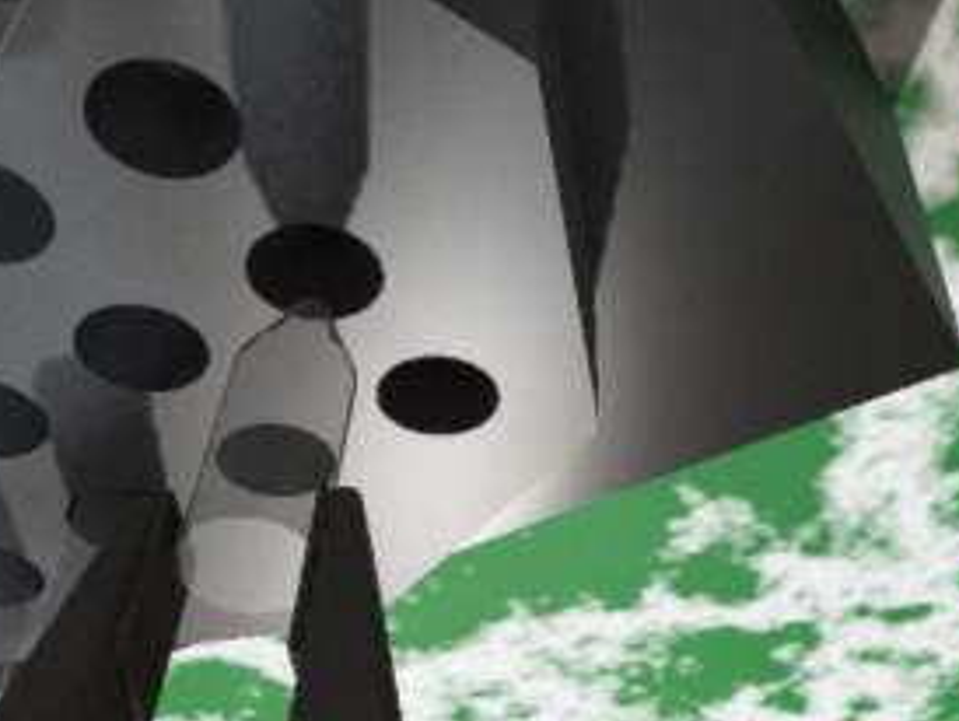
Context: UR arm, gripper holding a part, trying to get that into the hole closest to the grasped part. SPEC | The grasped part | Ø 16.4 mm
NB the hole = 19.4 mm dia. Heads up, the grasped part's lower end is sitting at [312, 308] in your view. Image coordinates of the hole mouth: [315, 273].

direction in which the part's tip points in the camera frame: [-0.06, -0.60, 0.80]
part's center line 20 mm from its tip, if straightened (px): [293, 416]
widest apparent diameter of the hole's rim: 140 px
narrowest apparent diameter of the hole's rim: 96 px
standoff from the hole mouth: 0.003 m

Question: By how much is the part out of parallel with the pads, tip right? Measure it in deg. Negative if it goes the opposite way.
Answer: 1
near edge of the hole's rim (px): [323, 224]
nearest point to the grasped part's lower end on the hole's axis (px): [312, 289]
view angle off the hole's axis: 45 deg

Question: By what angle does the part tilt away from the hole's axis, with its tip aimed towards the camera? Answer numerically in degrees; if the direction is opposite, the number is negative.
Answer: -7

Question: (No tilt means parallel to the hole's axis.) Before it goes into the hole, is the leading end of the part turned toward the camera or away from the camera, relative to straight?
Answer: away

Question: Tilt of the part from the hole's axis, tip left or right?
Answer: right

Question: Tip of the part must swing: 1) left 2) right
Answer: 1
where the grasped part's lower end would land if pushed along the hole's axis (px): [315, 292]

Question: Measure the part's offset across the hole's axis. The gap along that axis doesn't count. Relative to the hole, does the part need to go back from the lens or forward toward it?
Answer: Forward toward the lens, 4 mm.

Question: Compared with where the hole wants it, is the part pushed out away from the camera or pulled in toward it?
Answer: Pushed out
